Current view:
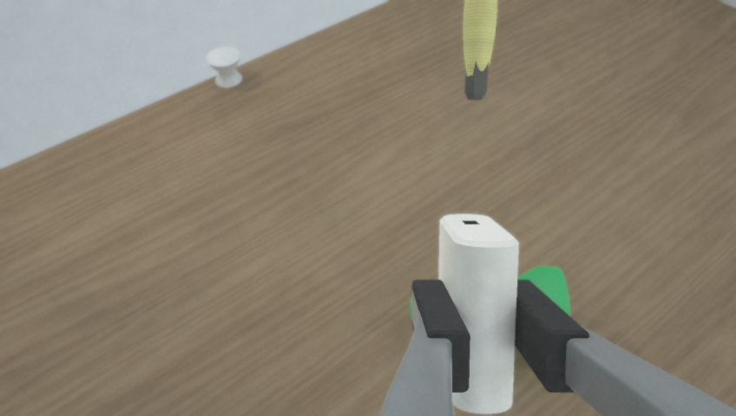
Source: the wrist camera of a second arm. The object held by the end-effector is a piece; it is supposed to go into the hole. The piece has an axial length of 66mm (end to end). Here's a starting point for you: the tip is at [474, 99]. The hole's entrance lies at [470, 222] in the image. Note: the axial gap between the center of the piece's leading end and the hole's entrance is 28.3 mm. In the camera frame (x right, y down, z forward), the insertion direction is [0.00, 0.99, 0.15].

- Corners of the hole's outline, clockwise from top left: [461, 220], [475, 220], [479, 224], [464, 224]
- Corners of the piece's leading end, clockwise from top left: [468, 99], [473, 99], [482, 99], [475, 100]
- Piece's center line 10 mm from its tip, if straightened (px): [476, 54]
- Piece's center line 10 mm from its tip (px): [477, 54]
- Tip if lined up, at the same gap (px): [473, 99]

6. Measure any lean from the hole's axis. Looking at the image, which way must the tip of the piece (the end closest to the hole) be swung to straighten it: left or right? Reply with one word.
right

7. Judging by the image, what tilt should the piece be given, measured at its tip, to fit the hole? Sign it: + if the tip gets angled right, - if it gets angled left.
2°
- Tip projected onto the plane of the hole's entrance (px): [471, 223]

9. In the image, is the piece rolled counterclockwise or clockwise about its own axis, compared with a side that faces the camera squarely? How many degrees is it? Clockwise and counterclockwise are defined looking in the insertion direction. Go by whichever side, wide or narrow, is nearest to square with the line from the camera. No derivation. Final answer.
26° counterclockwise
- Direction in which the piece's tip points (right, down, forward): [-0.04, 0.99, 0.12]
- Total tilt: 3°
